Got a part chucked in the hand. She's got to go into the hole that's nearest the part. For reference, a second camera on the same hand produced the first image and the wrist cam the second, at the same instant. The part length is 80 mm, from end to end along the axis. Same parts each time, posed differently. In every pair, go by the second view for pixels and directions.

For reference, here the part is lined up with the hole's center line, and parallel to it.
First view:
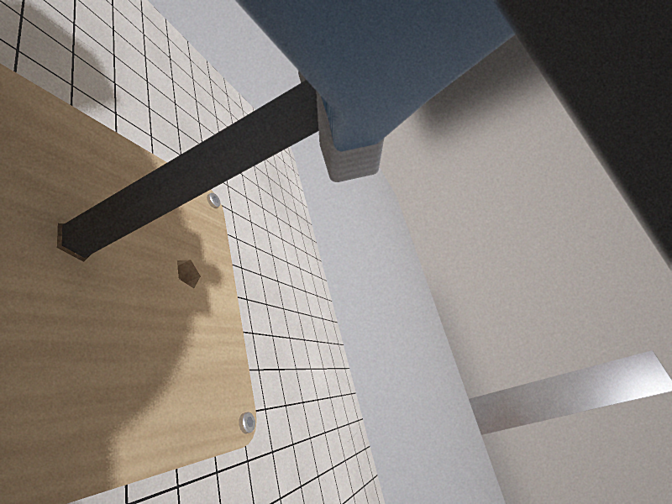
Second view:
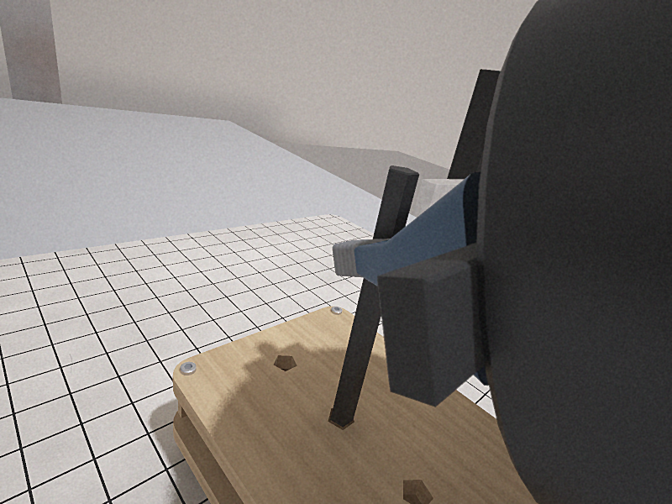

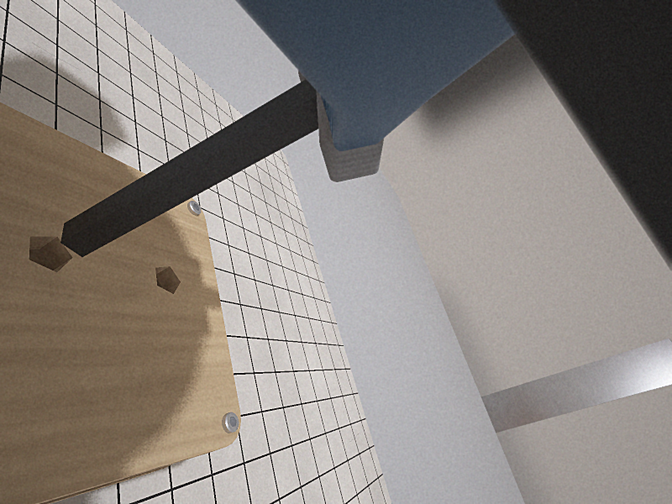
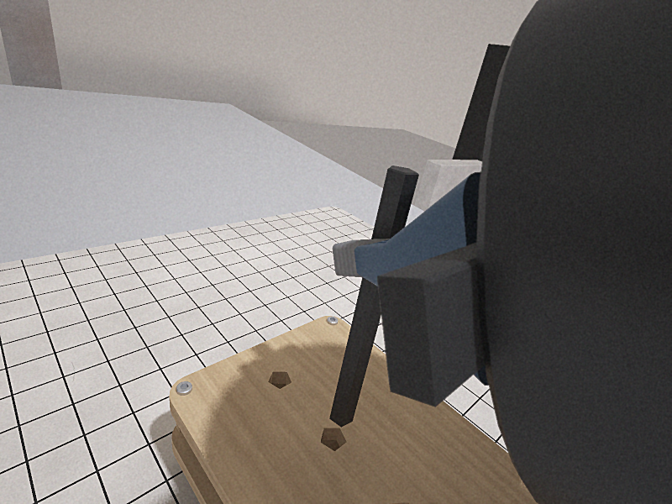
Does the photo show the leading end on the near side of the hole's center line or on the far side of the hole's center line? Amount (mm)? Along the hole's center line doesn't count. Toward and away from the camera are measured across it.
far side, 1 mm
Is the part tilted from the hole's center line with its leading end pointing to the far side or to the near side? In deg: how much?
near side, 3°
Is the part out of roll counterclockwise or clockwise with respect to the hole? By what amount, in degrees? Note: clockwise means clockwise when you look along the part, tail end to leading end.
clockwise, 7°
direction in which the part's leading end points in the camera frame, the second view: [-0.17, 0.90, 0.41]
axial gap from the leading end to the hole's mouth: 9 mm

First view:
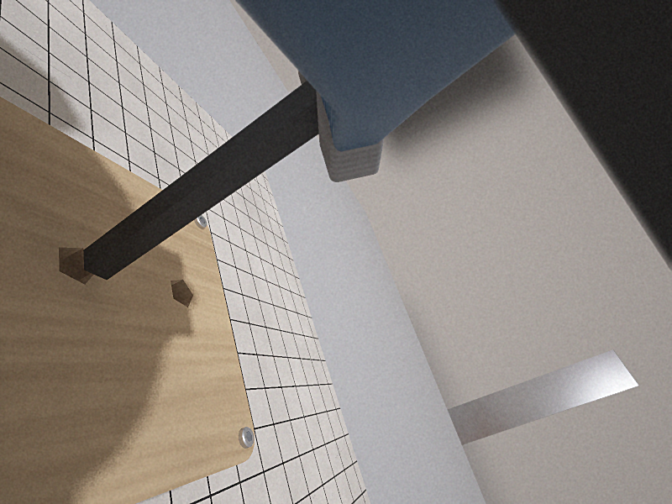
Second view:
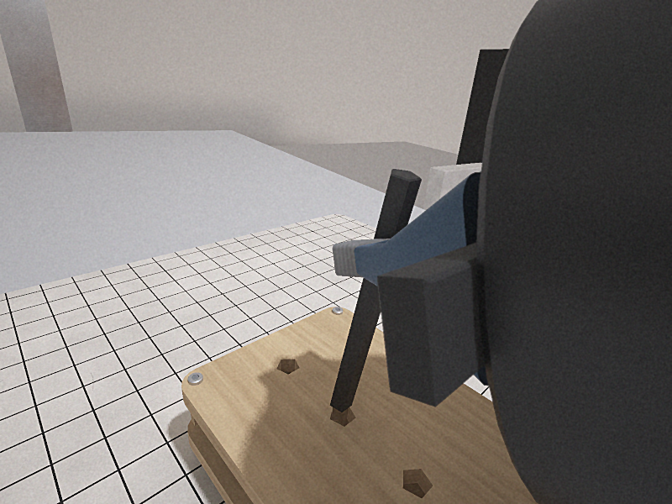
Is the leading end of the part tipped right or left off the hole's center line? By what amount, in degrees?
left, 7°
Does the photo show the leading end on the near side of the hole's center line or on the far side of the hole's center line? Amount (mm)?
far side, 2 mm
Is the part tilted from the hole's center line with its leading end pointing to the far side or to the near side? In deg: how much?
far side, 5°
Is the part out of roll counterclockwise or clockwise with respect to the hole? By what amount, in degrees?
0°
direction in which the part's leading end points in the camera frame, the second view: [-0.18, 0.85, 0.50]
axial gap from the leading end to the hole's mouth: 3 mm

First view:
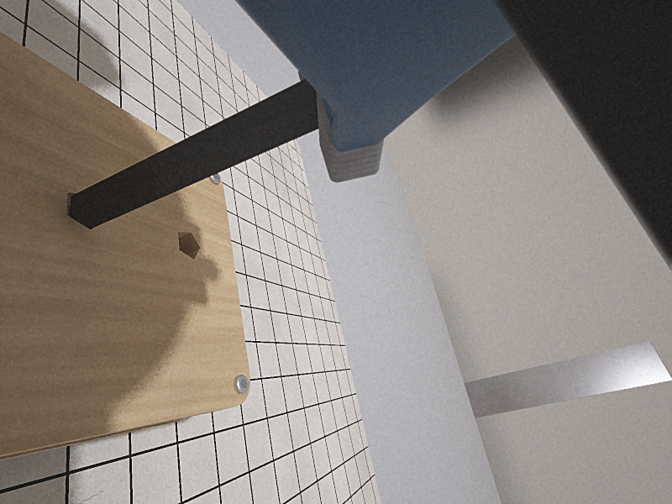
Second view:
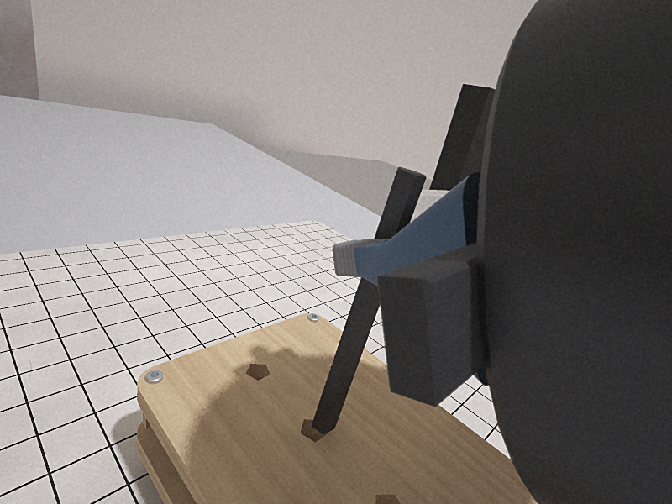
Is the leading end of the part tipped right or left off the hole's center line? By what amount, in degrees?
left, 3°
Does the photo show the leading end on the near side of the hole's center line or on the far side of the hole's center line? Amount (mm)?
far side, 1 mm
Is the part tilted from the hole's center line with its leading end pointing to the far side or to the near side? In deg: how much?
near side, 3°
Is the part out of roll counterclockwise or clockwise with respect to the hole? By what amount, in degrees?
clockwise, 2°
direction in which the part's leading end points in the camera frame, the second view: [-0.27, 0.90, 0.34]
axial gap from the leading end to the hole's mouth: 2 mm

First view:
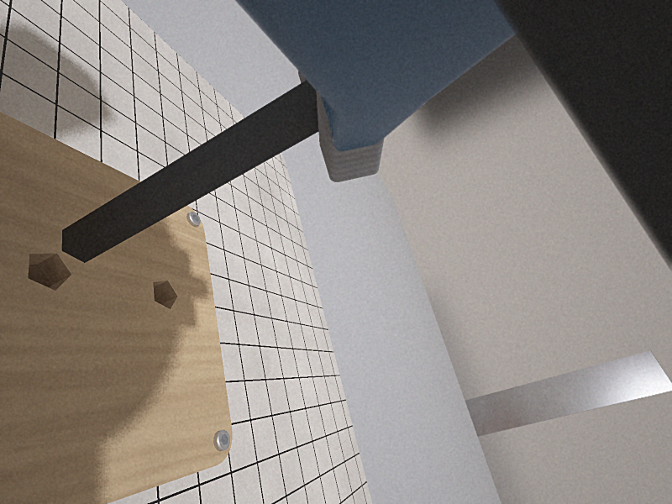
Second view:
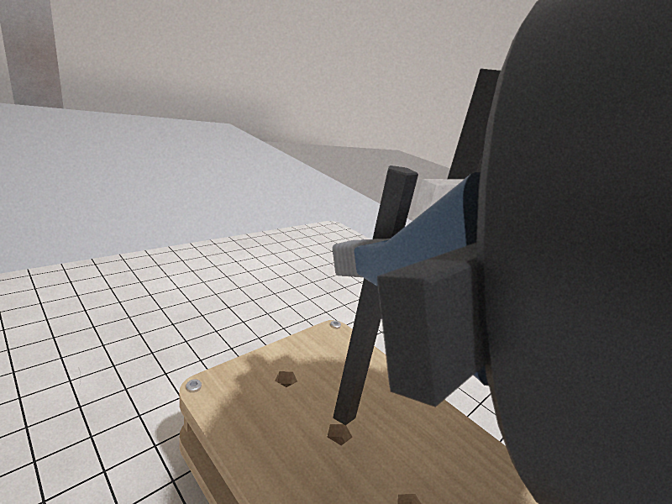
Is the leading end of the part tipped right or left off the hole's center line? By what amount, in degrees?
0°
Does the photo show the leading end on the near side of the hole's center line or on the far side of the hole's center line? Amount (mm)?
near side, 1 mm
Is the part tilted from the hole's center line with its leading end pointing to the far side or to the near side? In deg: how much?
far side, 1°
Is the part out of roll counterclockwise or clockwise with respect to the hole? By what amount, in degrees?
0°
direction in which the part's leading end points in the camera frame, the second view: [-0.16, 0.89, 0.42]
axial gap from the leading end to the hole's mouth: 10 mm
